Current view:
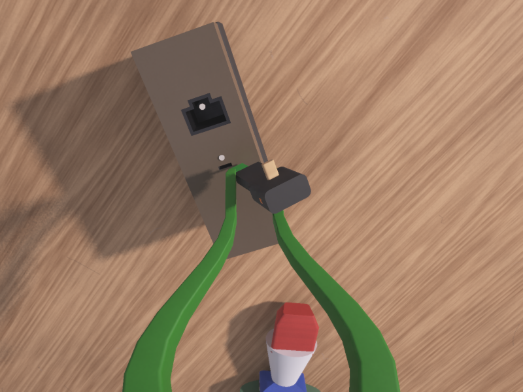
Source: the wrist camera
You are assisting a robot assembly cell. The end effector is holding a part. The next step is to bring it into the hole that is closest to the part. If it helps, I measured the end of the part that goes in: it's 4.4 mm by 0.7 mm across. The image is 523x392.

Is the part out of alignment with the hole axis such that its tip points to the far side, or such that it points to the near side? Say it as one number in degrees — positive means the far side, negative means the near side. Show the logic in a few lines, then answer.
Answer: Tip at (236, 166)
30 mm back along its center line: (268, 183)
If it were straight, that would be at (234, 200)
The difference has a component of 18.1 px to the near side
At about 3.25 px/mm, that's 18.1 / 3.25 = 5.6 mm
Its rear end leans asin(5.6 / 30) = 11° that way, so its tip points to the far side
Answer: 11

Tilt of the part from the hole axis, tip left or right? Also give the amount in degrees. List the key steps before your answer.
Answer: Tip at (236, 166)
30 mm back along its center line: (268, 183)
If it were straight, that would be at (234, 200)
The difference has a component of 31.7 px right
At about 3.51 px/mm, that's 31.7 / 3.51 = 9.0 mm
Its rear end leans asin(9.0 / 30) = 17° that way, so its tip points left
Answer: left, 17°

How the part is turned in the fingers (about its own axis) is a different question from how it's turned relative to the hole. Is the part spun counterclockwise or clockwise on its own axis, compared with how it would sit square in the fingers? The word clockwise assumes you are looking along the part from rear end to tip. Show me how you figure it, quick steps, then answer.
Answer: Across its tip, its midline runs from (231, 169) to (242, 163)
Square in the fingers, that would run from (231, 167) to (242, 165)
So it's rolled about 20° counterclockwise
Answer: counterclockwise

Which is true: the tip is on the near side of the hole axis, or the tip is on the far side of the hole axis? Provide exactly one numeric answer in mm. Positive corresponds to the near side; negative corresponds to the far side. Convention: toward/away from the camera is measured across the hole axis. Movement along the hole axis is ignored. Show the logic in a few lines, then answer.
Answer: Tip at (236, 166), hole at (225, 166)
Gap along the axis ≈ 1.9 mm
Pushed straight in, it lands at (237, 164)
Its miss has a component of 3.0 px to the near side
Scale that way ≈ 2.63 px/mm
Offset = 3.0 / 2.63 = 1.1 mm
Answer: 1.1

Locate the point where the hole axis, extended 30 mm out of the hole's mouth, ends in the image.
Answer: (219, 199)

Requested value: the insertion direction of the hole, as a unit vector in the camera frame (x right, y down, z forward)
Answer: [-0.04, -0.39, 0.92]

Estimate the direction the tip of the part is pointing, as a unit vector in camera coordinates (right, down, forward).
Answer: [-0.36, -0.23, 0.90]

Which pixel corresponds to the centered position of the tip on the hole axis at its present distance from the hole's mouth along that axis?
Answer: (224, 168)
